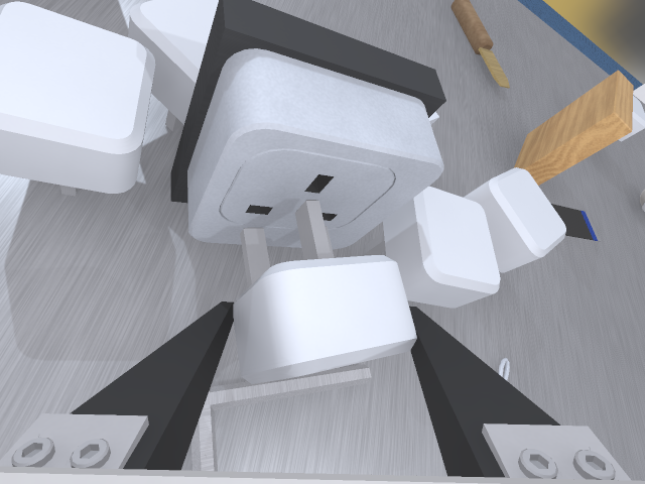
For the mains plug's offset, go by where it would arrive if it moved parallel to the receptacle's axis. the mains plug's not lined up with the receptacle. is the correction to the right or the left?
to the right
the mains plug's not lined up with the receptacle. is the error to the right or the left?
to the left
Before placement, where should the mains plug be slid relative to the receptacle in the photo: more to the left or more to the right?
It should be slid more to the right.
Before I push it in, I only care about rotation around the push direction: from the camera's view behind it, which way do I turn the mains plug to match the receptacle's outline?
Clockwise
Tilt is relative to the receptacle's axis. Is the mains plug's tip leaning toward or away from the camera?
It's leaning toward the camera.
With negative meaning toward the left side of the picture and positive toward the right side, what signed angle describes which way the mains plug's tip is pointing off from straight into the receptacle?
-2.9°
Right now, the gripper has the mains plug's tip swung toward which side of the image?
Left
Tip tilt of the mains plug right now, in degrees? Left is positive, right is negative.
+2.9°
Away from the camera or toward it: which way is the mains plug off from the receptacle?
away
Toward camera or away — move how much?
5.6 mm toward the camera.
